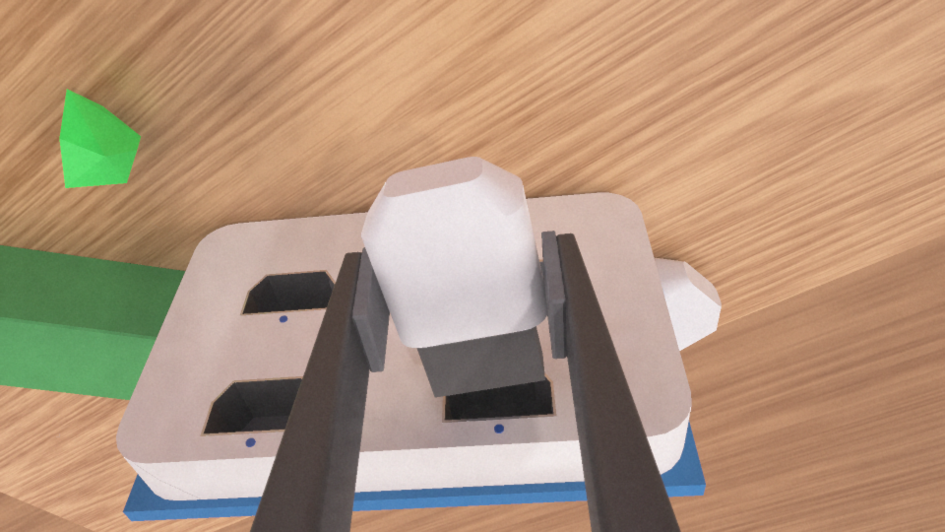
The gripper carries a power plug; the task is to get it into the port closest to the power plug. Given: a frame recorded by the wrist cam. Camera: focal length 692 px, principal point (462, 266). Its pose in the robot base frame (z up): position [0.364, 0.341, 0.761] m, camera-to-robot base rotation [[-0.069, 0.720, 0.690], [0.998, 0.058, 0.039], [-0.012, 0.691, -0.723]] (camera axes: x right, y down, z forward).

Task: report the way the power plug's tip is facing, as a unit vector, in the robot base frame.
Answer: [0.94, 0.31, 0.18]
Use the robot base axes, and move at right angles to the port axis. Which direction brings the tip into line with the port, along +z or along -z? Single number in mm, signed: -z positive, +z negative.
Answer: 0.1
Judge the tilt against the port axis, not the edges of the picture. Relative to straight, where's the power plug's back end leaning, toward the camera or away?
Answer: It's leaning away from the camera.
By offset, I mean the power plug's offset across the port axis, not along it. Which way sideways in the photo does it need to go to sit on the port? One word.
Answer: right
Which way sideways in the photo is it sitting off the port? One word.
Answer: left
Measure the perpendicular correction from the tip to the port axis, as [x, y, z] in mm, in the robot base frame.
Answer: [-0.2, 1.0, -0.1]
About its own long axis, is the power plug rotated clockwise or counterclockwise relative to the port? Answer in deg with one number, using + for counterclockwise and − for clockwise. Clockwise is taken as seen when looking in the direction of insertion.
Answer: 1
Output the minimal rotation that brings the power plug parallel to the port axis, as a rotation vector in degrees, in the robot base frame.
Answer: [-2, 10, -7]
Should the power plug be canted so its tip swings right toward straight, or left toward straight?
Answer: Left
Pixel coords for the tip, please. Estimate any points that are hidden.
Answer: (489, 367)
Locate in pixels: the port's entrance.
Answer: (497, 390)
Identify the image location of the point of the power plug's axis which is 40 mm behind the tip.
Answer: (438, 194)
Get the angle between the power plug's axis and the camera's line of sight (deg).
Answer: 49°
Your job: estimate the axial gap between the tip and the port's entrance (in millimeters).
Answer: 8.1 mm
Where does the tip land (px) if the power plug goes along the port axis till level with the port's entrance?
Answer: (493, 391)
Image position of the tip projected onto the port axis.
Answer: (494, 366)
